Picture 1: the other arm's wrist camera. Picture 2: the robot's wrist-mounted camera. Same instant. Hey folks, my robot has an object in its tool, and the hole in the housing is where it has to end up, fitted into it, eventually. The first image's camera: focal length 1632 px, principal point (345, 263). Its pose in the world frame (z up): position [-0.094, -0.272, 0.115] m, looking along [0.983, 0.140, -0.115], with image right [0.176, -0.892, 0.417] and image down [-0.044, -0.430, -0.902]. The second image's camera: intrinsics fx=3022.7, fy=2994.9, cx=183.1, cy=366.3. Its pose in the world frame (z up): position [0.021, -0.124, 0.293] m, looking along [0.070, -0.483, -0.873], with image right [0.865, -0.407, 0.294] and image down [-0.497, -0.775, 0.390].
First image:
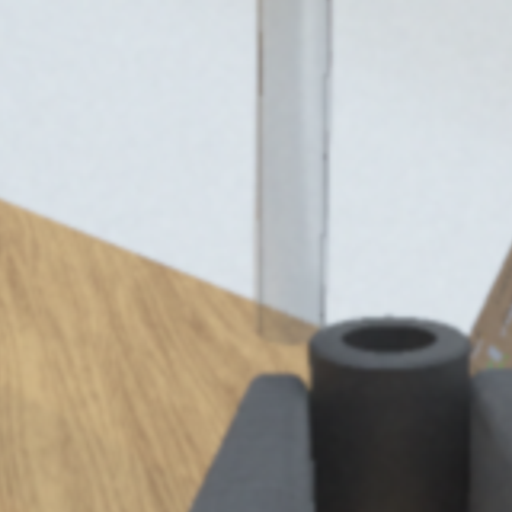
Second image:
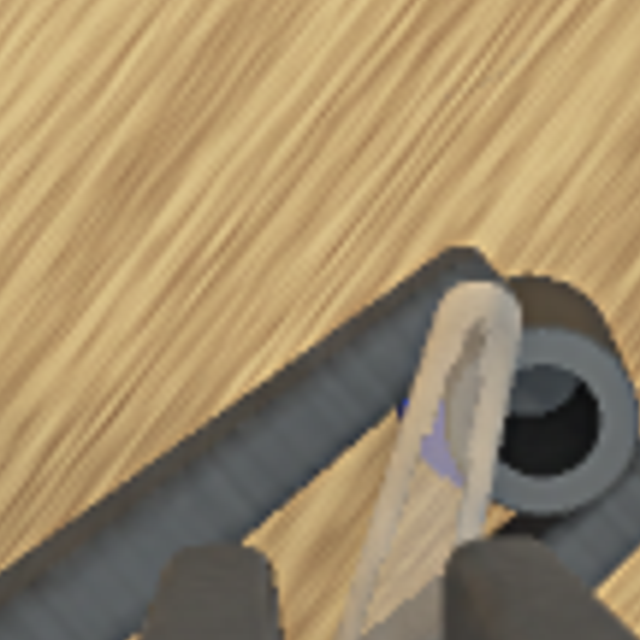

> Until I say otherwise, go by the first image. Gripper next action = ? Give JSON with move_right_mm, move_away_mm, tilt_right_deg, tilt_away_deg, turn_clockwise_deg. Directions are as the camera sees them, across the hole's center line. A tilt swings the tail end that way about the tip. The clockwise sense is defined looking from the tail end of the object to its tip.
{"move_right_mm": 9.6, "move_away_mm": -1.2, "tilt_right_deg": -2, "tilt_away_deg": 7, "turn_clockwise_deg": 0}
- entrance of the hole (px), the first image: (389, 338)
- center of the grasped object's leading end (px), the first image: (290, 329)
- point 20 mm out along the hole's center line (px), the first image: (388, 133)
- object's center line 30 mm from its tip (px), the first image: (294, 26)
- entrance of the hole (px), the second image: (542, 421)
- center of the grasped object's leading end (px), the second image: (478, 323)
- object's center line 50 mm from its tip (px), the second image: (430, 512)
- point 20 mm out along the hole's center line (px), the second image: (553, 468)
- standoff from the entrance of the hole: 1 mm
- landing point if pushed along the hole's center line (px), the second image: (478, 321)
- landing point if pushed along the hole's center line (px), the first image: (290, 335)
